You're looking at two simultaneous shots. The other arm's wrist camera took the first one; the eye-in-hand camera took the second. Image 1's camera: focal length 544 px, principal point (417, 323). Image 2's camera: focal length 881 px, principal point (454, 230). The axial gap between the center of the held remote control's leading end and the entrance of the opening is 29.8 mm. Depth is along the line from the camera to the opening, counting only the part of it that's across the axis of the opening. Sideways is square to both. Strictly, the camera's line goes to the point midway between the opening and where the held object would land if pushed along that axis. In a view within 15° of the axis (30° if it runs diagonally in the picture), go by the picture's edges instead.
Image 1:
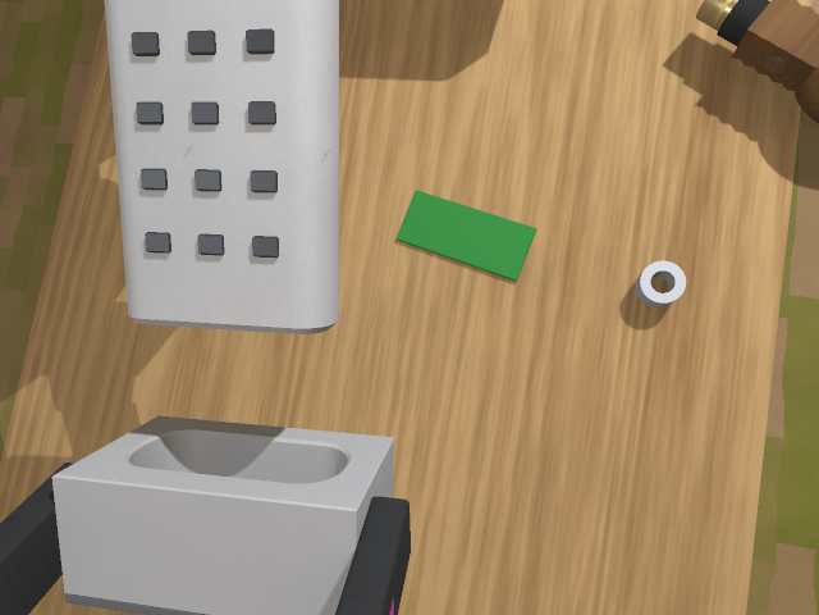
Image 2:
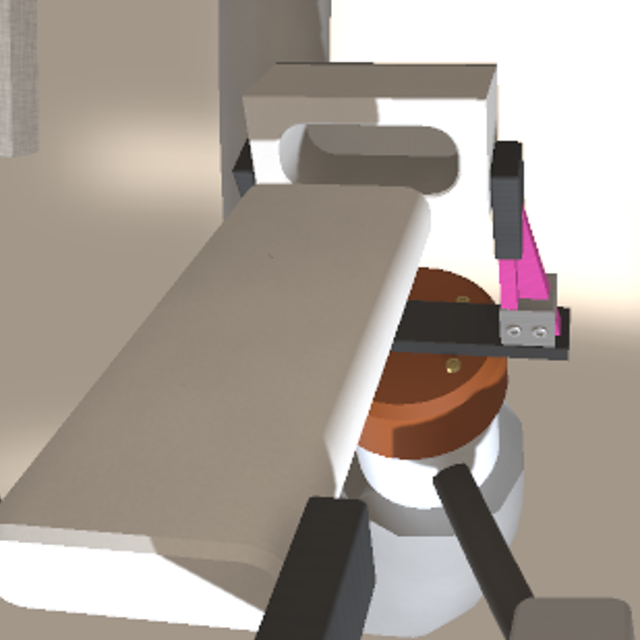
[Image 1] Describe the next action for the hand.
It's lined up and straight, so slide it straight in.
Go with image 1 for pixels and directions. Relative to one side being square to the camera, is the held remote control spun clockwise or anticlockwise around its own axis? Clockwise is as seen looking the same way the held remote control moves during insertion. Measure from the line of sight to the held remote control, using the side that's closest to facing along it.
Clockwise
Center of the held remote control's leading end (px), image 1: (234, 323)
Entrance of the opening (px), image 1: (239, 454)
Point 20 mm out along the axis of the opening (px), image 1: (236, 367)
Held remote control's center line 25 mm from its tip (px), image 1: (230, 203)
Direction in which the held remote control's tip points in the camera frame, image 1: [-0.03, 0.98, 0.19]
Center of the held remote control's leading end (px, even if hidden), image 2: (338, 212)
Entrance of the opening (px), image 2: (367, 160)
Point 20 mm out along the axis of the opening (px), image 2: (348, 193)
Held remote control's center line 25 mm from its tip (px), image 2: (307, 266)
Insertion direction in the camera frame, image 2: [0.14, -0.47, 0.87]
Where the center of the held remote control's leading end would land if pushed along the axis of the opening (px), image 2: (367, 160)
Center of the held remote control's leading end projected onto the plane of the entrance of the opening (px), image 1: (239, 454)
